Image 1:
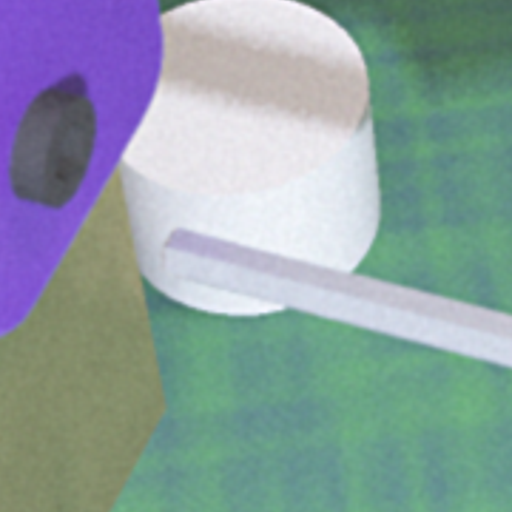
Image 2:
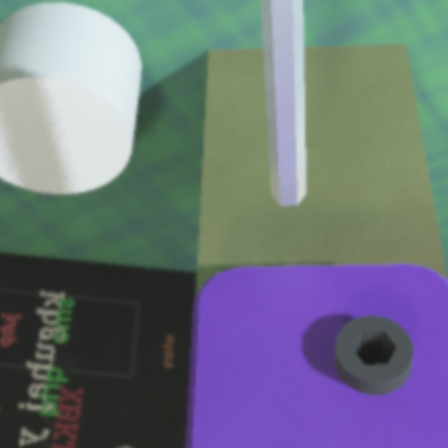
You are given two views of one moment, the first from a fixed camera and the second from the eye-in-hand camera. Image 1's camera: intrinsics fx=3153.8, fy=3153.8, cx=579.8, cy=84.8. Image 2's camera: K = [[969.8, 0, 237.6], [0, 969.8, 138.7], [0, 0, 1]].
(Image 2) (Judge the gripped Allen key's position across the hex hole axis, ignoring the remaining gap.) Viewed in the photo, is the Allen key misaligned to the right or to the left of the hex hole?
Left

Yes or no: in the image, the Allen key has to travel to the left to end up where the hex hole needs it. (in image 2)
No

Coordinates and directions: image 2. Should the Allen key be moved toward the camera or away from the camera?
toward the camera

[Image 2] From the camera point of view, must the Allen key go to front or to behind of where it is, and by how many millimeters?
To front, 25.3 mm
